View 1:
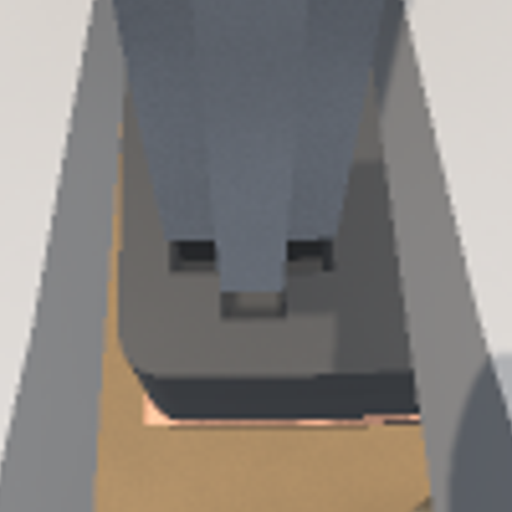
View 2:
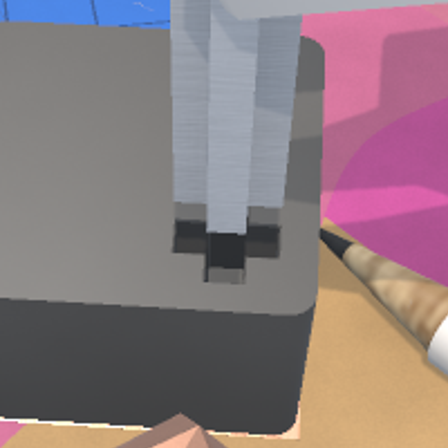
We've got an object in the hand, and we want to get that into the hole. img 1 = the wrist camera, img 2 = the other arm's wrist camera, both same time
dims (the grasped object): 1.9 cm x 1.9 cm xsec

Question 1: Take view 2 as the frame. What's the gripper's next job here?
It's lined up and straight, so slide it straight in.

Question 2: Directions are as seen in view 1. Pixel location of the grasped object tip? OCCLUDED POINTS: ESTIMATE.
(249, 214)

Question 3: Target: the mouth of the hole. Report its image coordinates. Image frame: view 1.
(250, 244)

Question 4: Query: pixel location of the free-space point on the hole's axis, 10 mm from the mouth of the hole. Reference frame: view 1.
(249, 222)

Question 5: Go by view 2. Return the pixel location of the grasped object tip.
(229, 192)

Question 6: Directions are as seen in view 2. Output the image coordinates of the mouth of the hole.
(226, 238)

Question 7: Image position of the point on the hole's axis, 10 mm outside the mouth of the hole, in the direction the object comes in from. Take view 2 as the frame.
(228, 204)

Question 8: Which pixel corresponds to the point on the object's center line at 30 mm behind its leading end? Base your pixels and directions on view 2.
(234, 65)

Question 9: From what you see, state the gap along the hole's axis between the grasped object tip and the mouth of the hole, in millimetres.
13 mm

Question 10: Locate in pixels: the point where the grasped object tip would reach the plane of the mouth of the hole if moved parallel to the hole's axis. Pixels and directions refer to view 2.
(226, 238)

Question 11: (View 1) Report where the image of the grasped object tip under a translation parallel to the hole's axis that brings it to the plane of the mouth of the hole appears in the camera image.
(250, 244)
